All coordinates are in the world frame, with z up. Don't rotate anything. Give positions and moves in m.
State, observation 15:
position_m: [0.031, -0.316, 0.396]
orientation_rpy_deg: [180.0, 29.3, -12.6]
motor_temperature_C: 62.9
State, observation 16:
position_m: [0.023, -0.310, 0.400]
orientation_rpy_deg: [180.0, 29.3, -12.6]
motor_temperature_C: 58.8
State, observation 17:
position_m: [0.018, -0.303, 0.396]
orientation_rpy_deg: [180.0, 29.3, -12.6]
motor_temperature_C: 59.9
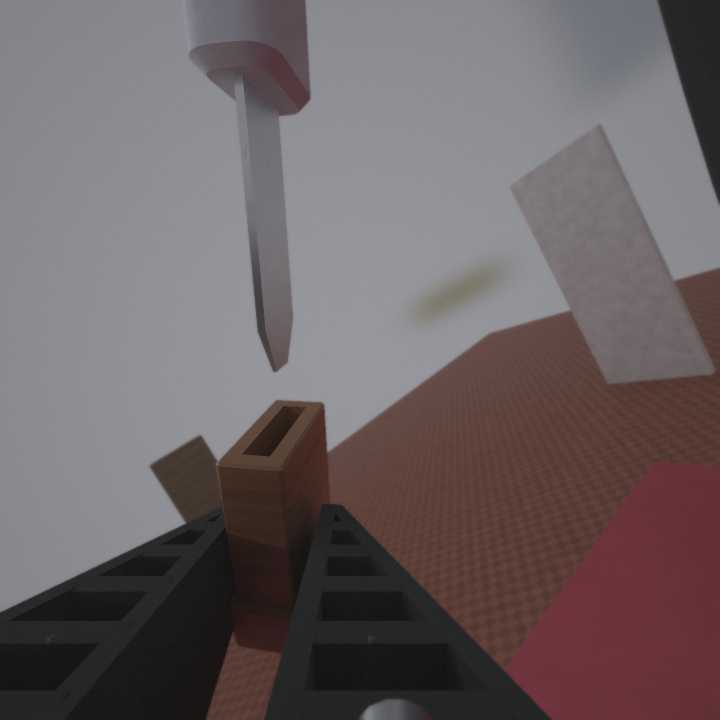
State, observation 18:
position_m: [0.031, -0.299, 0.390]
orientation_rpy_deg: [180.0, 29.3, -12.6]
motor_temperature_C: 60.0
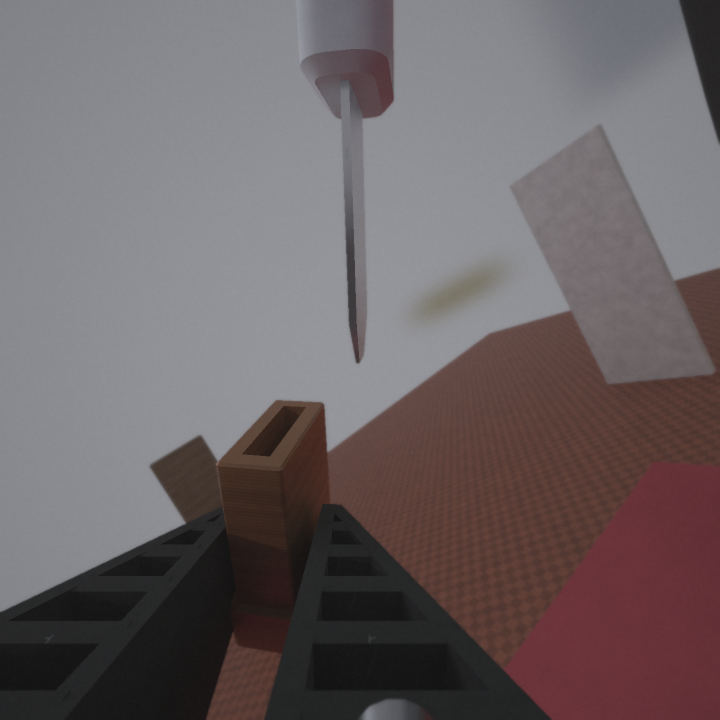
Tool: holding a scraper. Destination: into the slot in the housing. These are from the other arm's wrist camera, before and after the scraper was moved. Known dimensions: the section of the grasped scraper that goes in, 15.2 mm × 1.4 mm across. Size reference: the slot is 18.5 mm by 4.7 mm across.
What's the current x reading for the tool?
0.031
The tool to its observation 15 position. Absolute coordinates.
[0.031, -0.316, 0.396]
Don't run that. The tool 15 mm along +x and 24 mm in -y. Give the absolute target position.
[0.046, -0.323, 0.390]
